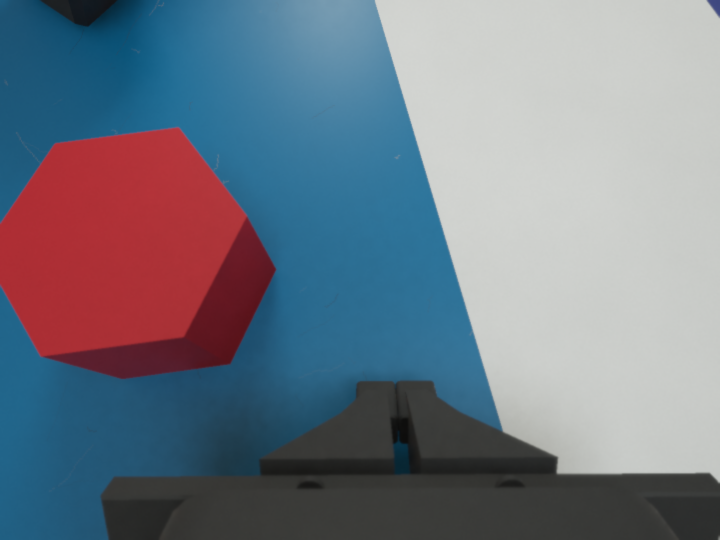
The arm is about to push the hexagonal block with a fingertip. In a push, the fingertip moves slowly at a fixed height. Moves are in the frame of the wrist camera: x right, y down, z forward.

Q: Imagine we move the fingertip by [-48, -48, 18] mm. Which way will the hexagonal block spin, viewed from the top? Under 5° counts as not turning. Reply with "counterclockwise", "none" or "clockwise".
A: counterclockwise
